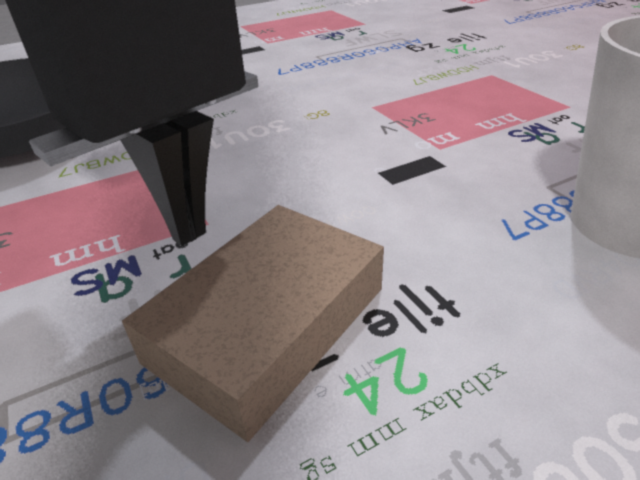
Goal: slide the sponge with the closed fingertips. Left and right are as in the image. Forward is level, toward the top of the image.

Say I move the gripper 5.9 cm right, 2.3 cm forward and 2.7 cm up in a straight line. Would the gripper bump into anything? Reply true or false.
false
